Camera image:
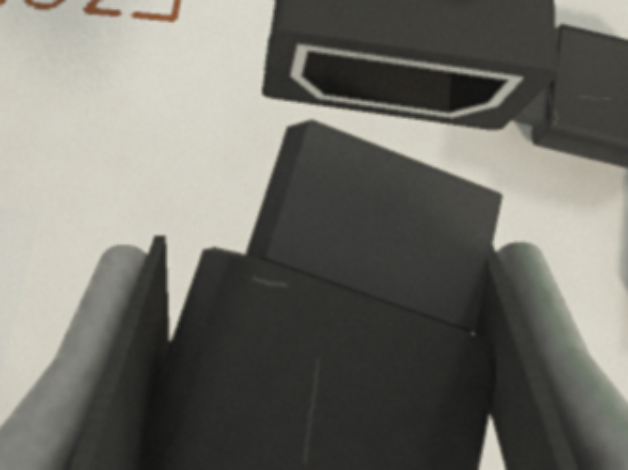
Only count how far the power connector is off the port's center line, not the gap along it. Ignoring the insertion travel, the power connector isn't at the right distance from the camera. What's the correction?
Move it farther from the camera.
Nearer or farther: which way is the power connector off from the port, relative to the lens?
Nearer
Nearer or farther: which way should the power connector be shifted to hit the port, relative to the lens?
Farther
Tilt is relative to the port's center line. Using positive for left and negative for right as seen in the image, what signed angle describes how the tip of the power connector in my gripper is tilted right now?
-11.4°
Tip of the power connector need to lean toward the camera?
No
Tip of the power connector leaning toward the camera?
Yes
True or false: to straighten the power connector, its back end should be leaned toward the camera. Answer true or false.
true
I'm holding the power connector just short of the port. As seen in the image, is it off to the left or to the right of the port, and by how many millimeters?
To the left, 1.0 mm
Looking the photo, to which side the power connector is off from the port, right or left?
Left
